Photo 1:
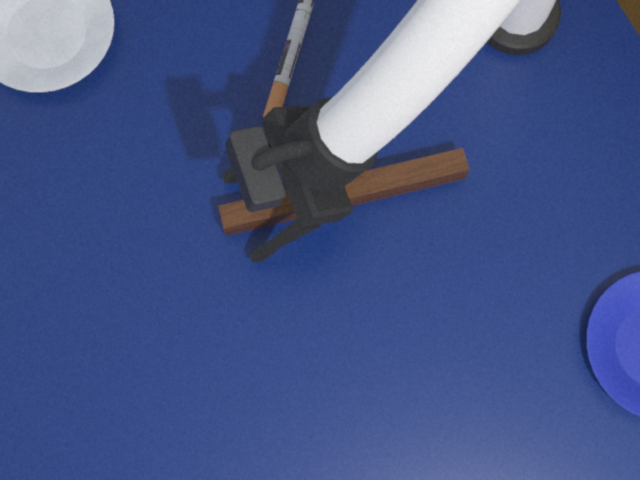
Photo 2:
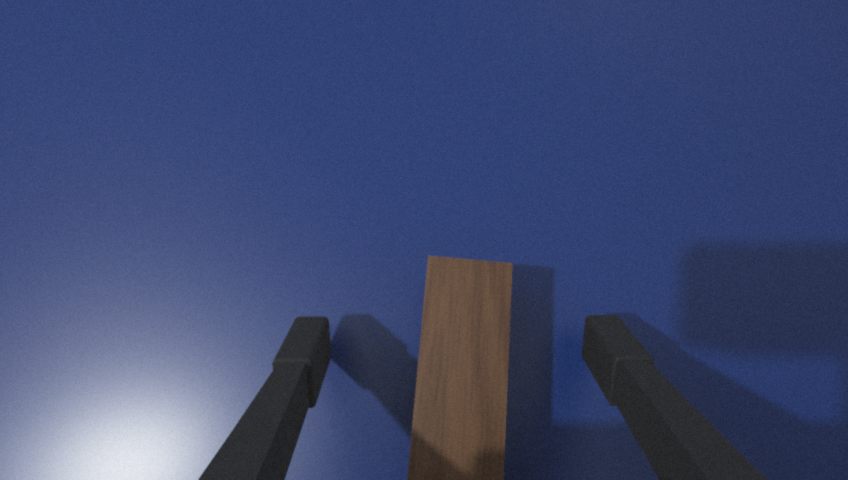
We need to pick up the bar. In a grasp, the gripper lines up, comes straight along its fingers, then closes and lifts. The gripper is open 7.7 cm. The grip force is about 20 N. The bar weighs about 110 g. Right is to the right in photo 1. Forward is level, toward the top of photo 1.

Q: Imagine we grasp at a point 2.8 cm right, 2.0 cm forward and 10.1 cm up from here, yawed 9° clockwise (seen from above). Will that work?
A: No.
